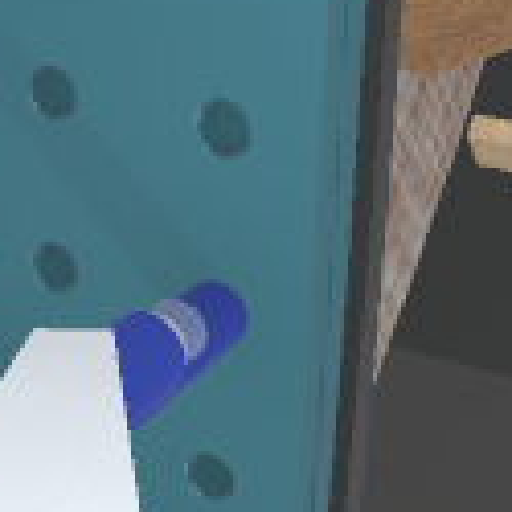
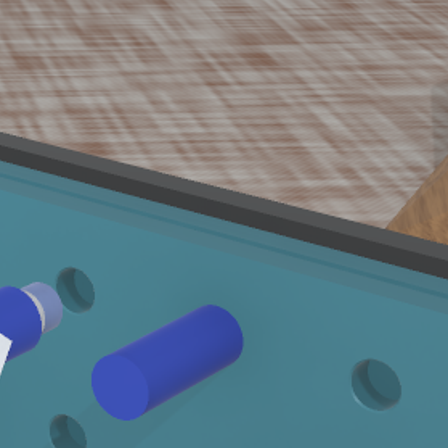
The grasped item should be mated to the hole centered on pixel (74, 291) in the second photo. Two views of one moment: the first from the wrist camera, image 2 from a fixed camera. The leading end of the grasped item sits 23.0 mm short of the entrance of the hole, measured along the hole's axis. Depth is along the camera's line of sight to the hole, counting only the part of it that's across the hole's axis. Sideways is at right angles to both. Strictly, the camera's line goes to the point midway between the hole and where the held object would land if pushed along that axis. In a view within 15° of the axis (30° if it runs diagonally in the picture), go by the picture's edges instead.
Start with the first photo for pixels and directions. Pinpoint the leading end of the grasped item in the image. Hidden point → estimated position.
[179, 328]
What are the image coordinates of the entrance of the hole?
[222, 129]
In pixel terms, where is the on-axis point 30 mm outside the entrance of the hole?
[66, 222]
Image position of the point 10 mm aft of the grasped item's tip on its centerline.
[124, 371]
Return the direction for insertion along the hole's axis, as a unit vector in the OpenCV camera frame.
[0.51, -0.26, 0.82]
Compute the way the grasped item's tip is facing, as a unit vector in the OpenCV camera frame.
[0.51, -0.26, 0.82]
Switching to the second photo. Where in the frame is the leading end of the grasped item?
[43, 305]
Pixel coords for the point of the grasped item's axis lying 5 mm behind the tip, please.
[18, 317]
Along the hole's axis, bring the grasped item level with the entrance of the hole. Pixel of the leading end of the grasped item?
[149, 256]
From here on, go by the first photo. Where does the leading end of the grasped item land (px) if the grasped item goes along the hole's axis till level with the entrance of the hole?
[285, 244]
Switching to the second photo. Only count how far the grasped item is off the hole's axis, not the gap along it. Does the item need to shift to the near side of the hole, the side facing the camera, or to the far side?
far
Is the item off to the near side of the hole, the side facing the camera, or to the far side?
near
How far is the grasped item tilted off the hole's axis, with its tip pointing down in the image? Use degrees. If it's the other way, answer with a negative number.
0
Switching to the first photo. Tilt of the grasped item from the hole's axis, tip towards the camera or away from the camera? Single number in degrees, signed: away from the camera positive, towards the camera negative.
0
